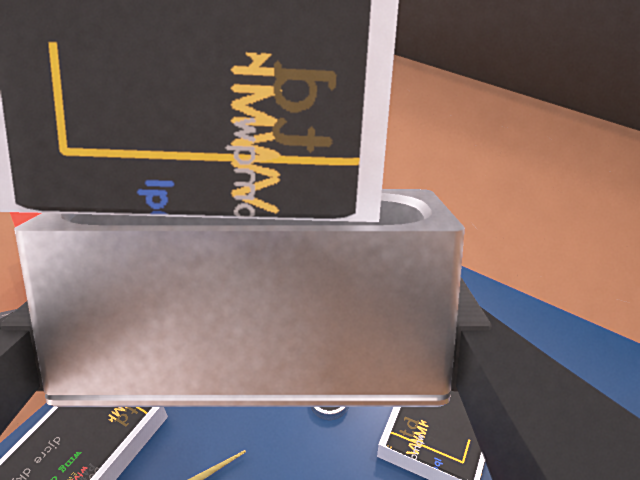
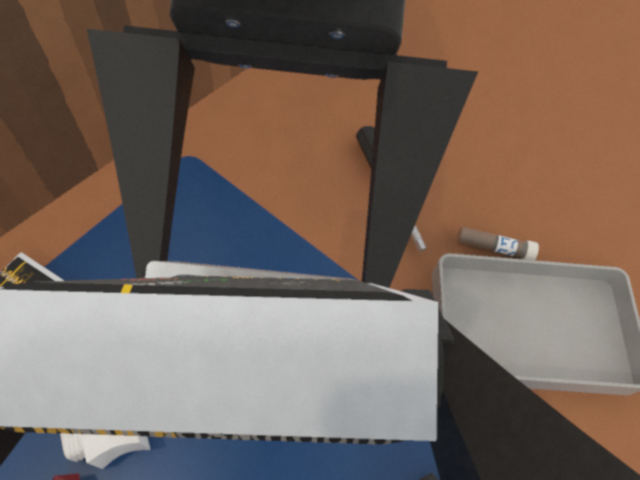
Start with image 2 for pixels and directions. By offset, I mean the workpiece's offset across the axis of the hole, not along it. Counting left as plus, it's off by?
-8 mm
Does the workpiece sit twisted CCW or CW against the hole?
It sits twisted 4° CCW.
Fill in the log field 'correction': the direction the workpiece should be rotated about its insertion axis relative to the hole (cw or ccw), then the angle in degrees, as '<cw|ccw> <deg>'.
cw 4
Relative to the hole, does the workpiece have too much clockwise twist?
No.
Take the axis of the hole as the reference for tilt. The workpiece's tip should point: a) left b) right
a
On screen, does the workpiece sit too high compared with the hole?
Yes
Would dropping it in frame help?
Yes
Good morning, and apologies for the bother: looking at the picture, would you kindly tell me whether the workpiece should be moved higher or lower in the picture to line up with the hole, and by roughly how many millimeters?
Lower, by 3 mm
